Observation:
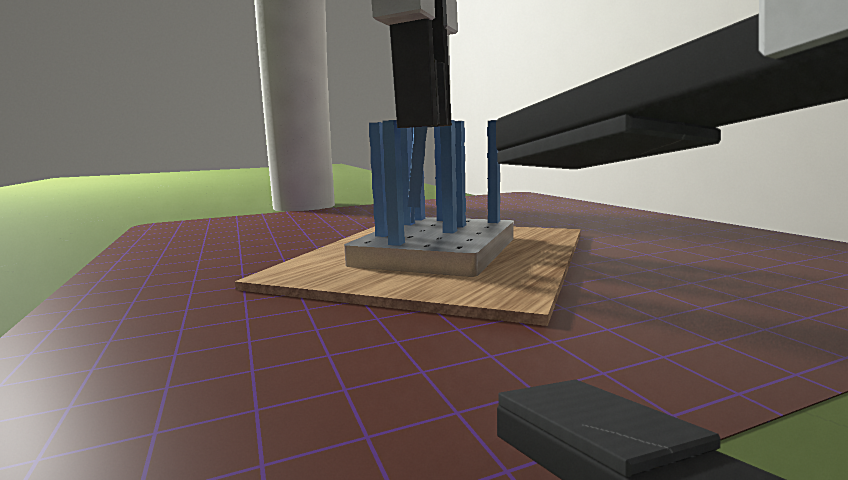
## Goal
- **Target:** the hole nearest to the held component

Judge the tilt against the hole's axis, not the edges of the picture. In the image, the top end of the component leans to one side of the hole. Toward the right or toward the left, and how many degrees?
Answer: Toward the right, 7°
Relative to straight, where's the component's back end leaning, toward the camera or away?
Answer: It's leaning toward the camera.
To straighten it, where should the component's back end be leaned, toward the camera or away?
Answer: It should be leaned away from the camera.
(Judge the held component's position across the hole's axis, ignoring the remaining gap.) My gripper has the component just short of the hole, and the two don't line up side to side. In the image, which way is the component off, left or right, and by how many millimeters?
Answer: Right, 1.1 mm
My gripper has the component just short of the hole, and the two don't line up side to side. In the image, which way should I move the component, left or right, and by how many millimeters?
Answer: Left, 1.1 mm
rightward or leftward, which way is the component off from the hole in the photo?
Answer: rightward
